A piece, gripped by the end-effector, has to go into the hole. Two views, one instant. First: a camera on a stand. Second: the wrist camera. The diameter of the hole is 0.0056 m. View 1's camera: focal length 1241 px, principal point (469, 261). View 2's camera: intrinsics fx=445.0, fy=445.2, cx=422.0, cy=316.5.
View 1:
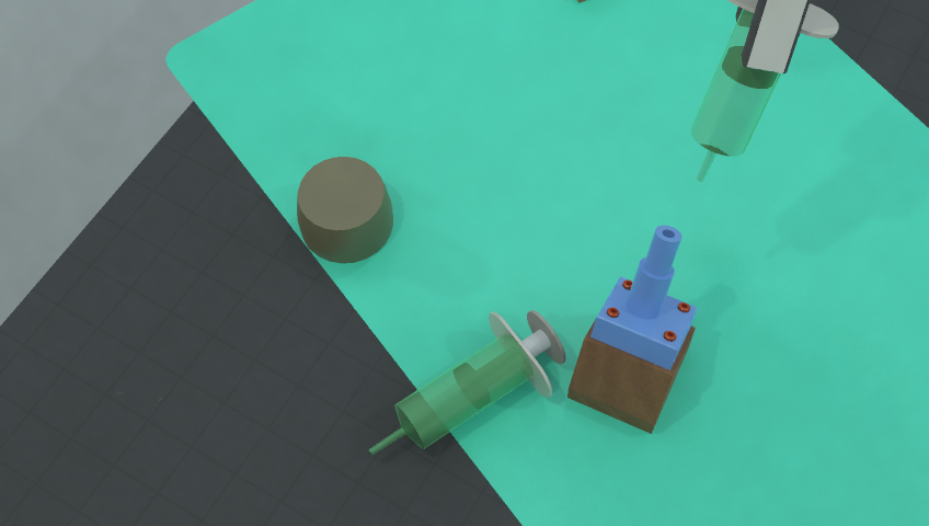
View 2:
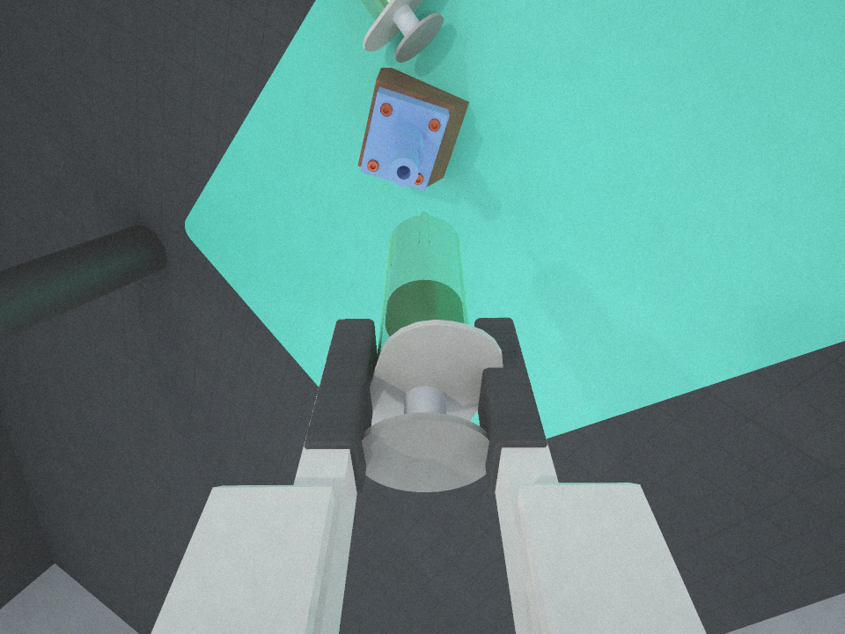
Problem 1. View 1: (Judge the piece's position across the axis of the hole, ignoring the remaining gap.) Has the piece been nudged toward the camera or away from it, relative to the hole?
Away from it
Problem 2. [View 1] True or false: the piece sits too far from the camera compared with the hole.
True
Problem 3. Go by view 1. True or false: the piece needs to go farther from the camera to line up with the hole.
False
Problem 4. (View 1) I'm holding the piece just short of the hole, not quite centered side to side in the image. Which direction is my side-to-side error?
Rightward.
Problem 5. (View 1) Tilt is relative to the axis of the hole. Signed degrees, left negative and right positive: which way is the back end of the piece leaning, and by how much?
+4°
